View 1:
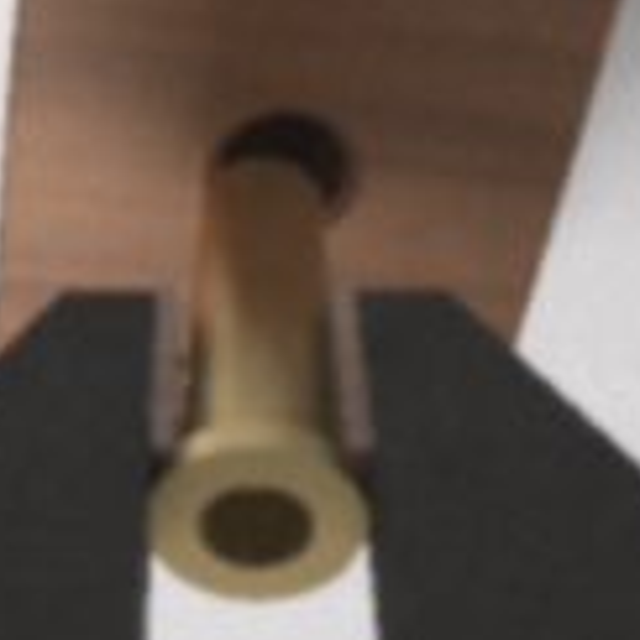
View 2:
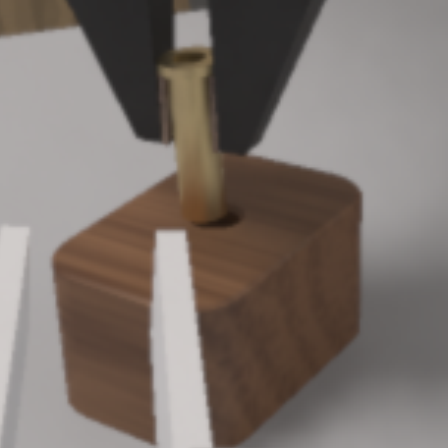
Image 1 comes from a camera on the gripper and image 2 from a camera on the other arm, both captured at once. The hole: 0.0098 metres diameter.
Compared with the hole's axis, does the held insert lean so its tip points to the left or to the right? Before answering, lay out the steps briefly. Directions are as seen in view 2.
Tip at (204, 211)
30 mm back along its center line: (190, 74)
If it were straight, that would be at (197, 74)
The difference has a component of 6.4 px to the left
At about 5.15 px/mm, that's 6.4 / 5.15 = 1.2 mm
Its tail end leans asin(1.2 / 30) = 2° that way, so its tip points to the right
Final answer: right
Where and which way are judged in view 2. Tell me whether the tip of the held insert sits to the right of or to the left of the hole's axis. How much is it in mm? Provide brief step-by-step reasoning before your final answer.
Tip at (204, 211), hole at (216, 215)
Gap along the axis ≈ 1.6 mm
Pushed straight in, it lands at (204, 218)
Its miss has a component of 11.7 px to the left
Scale that way ≈ 4.85 px/mm
Offset = 11.7 / 4.85 = 2.4 mm
Final answer: left, 2.4 mm
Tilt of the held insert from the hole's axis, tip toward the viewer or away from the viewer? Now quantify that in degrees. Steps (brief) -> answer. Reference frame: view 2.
If it were straight, the held insert would be seen about 63° from end-on
It's seen about 63° from end-on
Its tail end leans 63 - 63 = 0°
Final answer: 0 degrees
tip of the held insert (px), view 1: (261, 211)
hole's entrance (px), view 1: (283, 176)
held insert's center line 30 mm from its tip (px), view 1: (256, 485)
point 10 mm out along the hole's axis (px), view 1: (288, 248)
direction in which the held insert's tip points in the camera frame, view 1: [0.03, -0.58, 0.82]
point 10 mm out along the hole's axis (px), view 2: (214, 171)
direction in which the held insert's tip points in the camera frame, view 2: [0.12, 0.87, 0.47]
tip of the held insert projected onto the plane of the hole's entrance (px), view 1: (261, 200)
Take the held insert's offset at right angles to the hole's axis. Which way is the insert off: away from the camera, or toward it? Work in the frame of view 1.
away
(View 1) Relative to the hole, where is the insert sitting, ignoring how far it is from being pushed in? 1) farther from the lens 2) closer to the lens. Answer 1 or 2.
1
